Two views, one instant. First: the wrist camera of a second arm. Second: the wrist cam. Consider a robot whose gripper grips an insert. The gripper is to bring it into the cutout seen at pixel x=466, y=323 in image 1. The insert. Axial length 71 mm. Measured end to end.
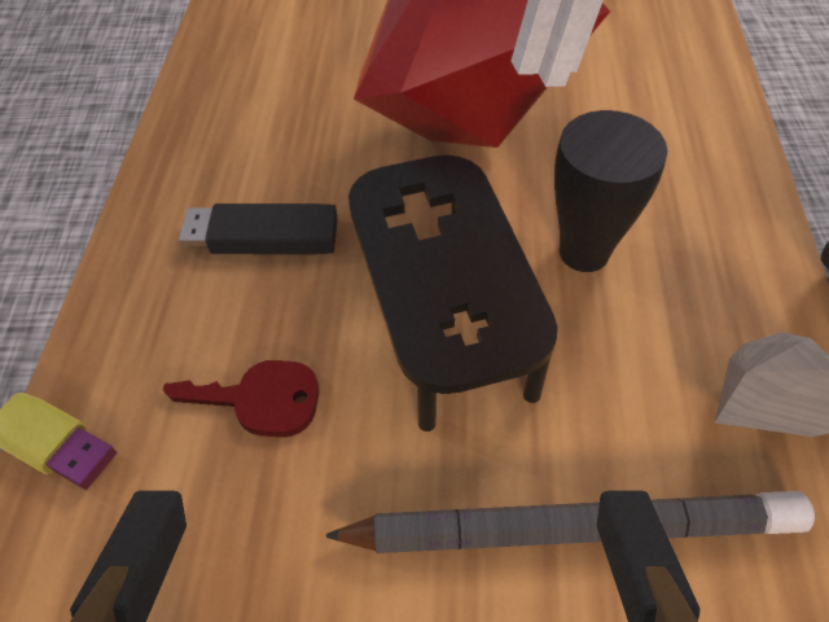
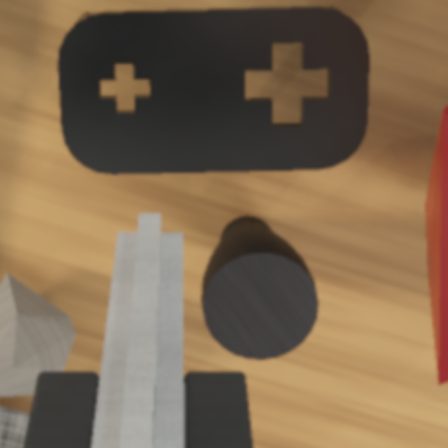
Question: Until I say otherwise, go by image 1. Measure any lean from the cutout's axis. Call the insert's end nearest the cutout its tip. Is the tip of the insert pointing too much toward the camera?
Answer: Yes
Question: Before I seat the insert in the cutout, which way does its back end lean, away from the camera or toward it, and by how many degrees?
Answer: Away from the camera, by 4 degrees.
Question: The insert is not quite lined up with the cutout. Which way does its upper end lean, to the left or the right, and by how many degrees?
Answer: To the right, 9°
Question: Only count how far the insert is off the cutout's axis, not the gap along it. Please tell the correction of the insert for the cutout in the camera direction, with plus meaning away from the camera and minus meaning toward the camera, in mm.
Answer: -13 mm
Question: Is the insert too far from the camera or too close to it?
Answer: Too far from the camera, by 13 mm.
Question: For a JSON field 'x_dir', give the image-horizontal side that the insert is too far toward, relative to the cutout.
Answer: right
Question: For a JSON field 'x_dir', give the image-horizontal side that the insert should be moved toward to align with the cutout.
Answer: left
